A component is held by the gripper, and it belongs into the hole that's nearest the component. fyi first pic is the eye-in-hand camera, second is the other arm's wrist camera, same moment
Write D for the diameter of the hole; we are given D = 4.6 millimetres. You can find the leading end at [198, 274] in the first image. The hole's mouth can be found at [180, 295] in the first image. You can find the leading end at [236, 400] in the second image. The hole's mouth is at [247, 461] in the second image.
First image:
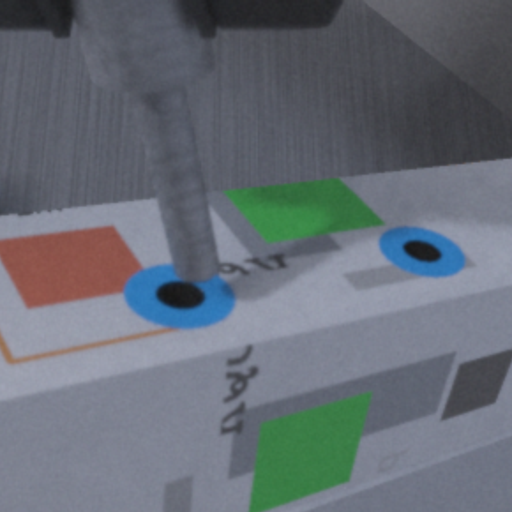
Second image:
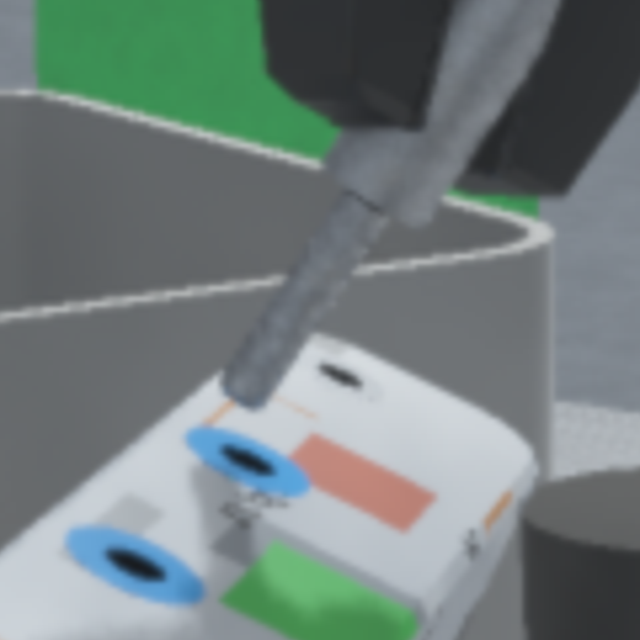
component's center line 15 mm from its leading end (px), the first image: [162, 108]
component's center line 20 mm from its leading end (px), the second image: [386, 173]
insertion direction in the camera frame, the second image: [-0.39, 0.91, 0.15]
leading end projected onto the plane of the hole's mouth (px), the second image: [215, 447]
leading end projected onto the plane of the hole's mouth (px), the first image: [196, 310]
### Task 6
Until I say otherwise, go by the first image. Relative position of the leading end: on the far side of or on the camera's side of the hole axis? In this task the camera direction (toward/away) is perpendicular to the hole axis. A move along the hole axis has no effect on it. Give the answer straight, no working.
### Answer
camera's side
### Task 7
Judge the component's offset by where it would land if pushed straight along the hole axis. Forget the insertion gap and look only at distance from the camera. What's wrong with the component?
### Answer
Too close to the camera.
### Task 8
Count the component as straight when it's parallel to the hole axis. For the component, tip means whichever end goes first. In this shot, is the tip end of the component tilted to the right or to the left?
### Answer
It's tilted to the right.
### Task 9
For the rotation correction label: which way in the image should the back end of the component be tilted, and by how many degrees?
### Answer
Right, 13.2°
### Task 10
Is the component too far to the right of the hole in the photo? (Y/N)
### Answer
Y
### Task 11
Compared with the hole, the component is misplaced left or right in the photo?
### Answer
Right
